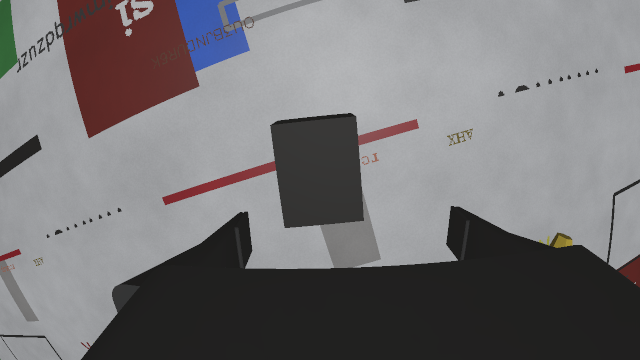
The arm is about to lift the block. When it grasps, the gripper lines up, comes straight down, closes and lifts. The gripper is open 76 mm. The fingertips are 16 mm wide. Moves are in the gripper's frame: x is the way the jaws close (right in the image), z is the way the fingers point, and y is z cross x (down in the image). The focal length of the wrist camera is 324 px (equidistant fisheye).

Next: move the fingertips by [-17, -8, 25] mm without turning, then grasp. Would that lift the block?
Yes

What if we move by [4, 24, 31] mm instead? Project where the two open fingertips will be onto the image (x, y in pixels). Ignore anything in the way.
[275, 249] and [427, 244]

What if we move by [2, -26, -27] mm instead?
[228, 184] and [493, 178]

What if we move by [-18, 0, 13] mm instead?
[215, 218] and [395, 215]

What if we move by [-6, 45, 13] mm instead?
[255, 305] and [415, 301]

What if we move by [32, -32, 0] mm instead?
[333, 145] and [524, 145]

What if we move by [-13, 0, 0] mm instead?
[218, 231] and [417, 227]
